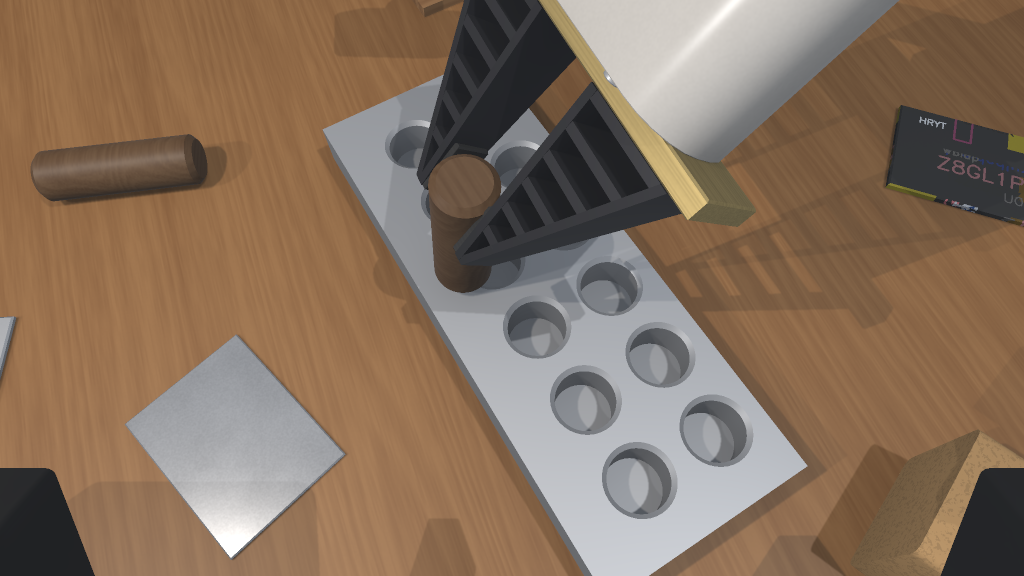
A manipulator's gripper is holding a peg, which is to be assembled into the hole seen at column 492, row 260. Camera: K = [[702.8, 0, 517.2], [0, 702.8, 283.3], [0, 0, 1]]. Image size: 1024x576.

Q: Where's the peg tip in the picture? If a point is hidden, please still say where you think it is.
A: x=462, y=268
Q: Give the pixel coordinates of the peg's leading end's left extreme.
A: x=440, y=270
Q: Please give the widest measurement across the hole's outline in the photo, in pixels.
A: 56 px
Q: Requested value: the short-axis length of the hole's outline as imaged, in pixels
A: 49 px
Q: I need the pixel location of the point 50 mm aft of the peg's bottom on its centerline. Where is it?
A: x=464, y=196
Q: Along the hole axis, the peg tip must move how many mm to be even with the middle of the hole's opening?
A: 3 mm
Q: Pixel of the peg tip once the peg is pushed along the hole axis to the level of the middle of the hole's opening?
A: x=463, y=273
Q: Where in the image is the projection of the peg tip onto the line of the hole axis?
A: x=492, y=255
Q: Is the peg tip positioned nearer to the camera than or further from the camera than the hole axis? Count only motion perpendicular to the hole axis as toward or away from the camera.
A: Nearer
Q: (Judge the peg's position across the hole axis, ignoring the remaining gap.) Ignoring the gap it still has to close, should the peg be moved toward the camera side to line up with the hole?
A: No
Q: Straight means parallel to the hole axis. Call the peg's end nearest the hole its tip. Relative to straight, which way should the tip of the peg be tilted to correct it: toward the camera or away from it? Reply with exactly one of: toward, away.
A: toward
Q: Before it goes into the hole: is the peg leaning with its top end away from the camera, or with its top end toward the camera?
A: toward
